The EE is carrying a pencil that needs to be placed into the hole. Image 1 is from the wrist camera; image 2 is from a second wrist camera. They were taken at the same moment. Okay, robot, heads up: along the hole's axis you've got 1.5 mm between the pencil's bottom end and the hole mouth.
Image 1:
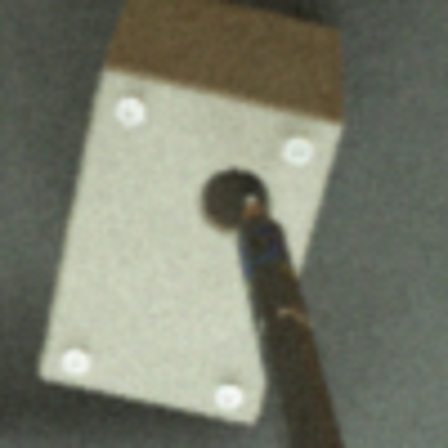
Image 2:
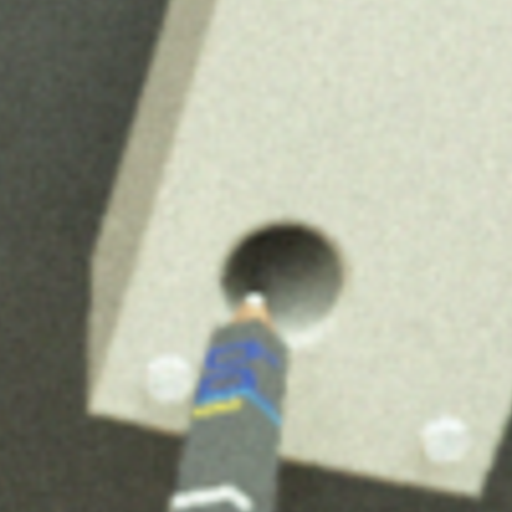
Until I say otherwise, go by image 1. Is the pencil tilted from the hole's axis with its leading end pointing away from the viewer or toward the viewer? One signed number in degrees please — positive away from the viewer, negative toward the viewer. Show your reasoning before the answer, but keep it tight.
If it were straight, the pencil would be seen about 26° from end-on
It's seen about 25° from end-on
Its back end leans 26 - 25 = 1° toward the viewer, so its leading end points away from the viewer
Final answer: 1
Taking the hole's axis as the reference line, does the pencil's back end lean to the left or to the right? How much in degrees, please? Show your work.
Leading end at (250, 199)
50 mm back along its center line: (292, 369)
If it were straight, that would be at (234, 379)
The difference has a component of 56.1 px to the right
At about 8.16 px/mm, that's 56.1 / 8.16 = 6.9 mm
Its back end leans asin(6.9 / 50) = 8° that way, so its leading end points to the left
Final answer: right, 8°
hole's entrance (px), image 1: (234, 200)
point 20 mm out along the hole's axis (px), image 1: (227, 263)
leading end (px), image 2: (255, 300)
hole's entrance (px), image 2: (283, 284)
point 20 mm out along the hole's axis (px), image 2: (309, 376)
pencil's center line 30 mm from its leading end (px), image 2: (228, 459)
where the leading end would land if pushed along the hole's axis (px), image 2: (253, 294)
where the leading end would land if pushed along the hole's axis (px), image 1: (251, 195)
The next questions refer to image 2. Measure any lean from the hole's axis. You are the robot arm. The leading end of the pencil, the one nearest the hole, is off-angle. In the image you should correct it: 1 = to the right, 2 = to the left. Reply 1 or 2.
2
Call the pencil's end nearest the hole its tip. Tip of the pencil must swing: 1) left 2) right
1
